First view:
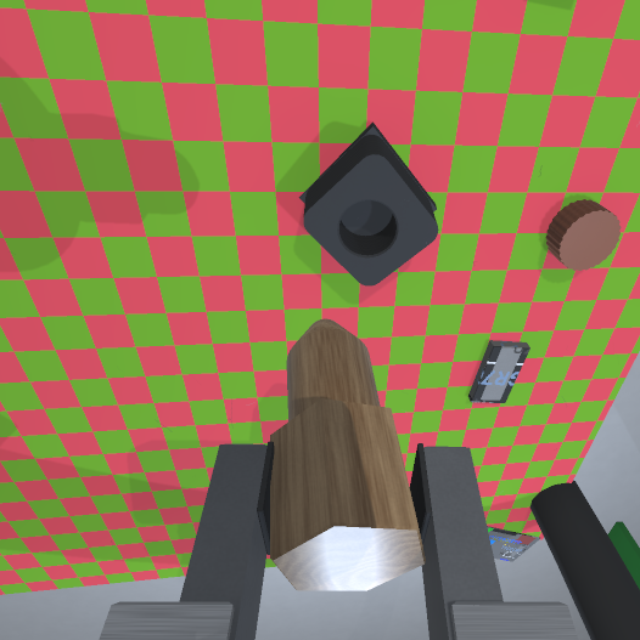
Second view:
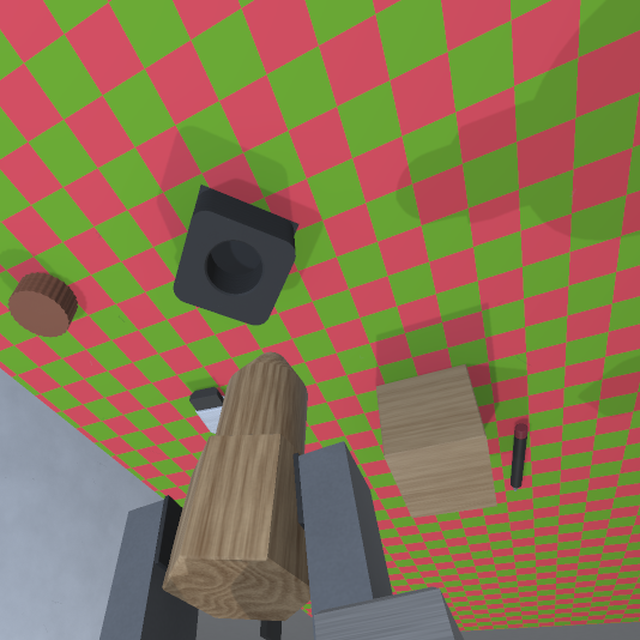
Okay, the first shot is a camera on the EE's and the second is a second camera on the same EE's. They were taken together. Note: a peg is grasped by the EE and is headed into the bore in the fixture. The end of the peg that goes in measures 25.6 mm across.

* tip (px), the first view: (324, 331)
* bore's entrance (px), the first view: (367, 229)
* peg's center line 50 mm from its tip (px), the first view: (339, 452)
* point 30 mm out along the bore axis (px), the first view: (371, 264)
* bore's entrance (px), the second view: (234, 269)
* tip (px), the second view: (271, 364)
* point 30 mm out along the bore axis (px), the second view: (230, 303)
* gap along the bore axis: 78.0 mm
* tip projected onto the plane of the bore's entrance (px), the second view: (272, 258)
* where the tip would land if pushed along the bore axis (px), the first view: (327, 223)

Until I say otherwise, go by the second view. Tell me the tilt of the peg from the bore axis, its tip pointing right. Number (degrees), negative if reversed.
5

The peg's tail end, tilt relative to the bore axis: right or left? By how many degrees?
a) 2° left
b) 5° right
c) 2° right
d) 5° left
d

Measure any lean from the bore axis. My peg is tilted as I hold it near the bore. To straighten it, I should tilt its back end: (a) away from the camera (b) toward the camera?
b

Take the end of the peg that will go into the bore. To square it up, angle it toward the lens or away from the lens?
Away from the lens

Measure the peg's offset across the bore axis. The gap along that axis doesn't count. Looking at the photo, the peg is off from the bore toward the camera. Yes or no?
Yes

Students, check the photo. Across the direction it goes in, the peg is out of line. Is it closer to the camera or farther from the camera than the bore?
Closer
